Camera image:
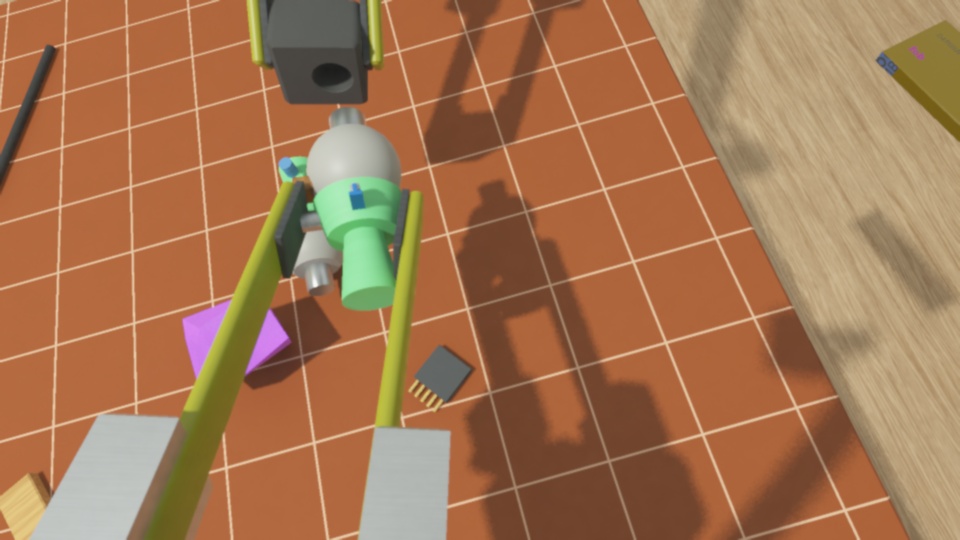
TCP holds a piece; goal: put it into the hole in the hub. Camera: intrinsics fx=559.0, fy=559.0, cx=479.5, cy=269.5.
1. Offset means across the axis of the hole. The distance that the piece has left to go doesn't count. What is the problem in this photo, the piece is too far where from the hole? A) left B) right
B

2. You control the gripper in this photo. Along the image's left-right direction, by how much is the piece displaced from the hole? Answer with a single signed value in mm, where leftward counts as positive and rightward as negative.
-5.1 mm

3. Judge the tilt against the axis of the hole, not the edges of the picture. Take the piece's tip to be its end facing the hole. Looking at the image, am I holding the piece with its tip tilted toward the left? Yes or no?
Yes

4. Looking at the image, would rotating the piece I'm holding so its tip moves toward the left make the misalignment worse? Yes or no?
Yes

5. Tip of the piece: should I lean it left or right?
Right.
